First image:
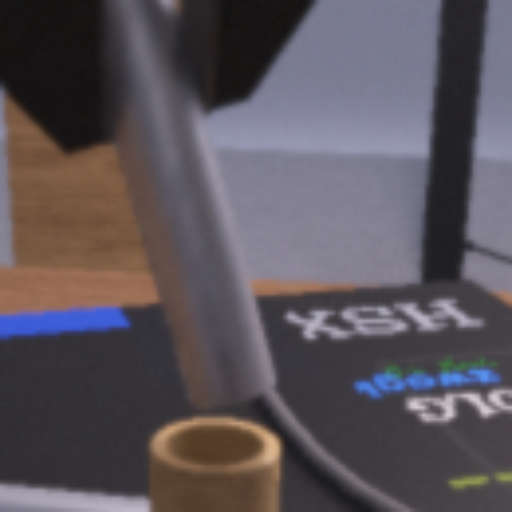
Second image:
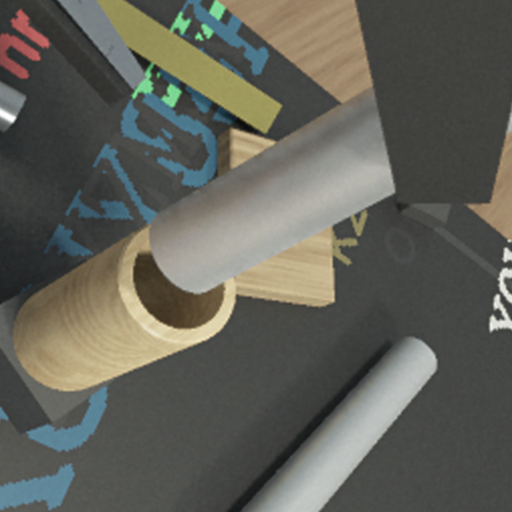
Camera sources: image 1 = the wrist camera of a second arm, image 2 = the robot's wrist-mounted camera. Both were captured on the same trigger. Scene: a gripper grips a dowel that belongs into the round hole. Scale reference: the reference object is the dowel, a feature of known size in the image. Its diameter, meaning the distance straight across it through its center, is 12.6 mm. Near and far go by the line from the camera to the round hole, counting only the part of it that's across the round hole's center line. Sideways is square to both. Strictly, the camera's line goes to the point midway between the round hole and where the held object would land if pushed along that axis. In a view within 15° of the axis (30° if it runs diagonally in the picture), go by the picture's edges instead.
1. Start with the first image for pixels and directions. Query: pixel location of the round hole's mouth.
(214, 443)
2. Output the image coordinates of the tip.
(232, 390)
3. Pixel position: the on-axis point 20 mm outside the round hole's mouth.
(215, 315)
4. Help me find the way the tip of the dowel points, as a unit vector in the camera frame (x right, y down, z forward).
[0.26, 0.91, 0.32]
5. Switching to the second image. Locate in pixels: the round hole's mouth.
(180, 280)
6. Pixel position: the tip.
(185, 250)
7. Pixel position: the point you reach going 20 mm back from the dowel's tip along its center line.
(293, 190)
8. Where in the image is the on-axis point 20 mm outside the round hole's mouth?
(255, 242)
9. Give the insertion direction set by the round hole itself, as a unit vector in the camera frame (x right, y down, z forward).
[-0.70, 0.28, 0.65]
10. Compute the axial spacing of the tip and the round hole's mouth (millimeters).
10.4
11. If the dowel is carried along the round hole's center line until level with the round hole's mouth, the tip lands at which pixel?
(149, 270)
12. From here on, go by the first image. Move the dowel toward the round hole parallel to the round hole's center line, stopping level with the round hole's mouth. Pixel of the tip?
(231, 456)
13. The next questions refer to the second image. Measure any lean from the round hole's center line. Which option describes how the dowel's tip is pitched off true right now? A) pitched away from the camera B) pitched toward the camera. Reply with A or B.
B
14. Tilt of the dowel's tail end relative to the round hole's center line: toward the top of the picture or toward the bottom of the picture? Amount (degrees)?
1° up
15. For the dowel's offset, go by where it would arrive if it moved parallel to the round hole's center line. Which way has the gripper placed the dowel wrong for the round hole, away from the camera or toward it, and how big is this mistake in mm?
Toward the camera, 3.7 mm.
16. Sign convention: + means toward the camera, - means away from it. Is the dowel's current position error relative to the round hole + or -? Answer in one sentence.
The error is +.
